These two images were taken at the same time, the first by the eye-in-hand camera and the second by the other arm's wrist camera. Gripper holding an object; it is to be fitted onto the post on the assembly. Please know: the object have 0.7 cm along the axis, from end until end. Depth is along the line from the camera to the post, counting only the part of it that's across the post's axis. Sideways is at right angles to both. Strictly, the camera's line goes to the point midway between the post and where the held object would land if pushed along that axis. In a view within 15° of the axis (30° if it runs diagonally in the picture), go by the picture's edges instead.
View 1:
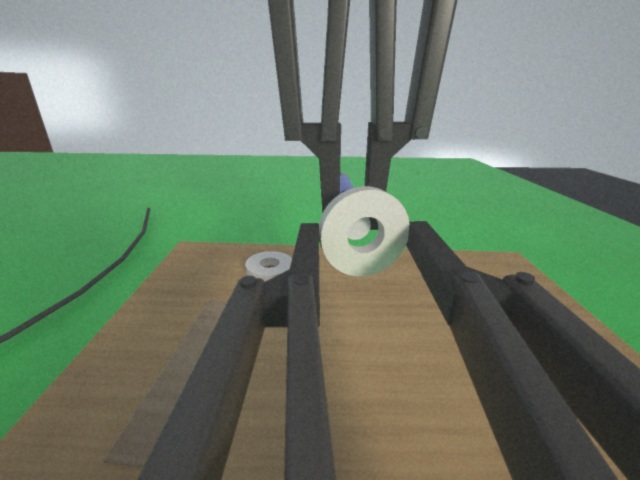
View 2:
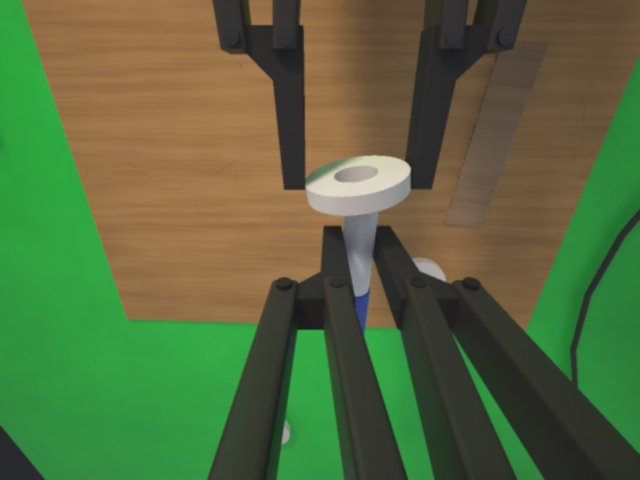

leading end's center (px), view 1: (360, 229)
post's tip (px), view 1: (355, 225)
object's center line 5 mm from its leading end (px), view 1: (364, 233)
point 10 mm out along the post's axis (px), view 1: (358, 233)
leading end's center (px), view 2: (357, 191)
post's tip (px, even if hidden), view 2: (362, 200)
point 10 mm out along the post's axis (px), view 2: (364, 175)
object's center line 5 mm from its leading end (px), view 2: (356, 179)
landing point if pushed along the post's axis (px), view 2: (357, 200)
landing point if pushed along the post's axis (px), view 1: (359, 227)

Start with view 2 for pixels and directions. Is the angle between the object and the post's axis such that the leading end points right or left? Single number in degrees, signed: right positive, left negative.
10.2

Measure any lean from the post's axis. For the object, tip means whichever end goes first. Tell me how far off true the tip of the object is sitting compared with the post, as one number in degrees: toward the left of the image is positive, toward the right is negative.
-10.2°
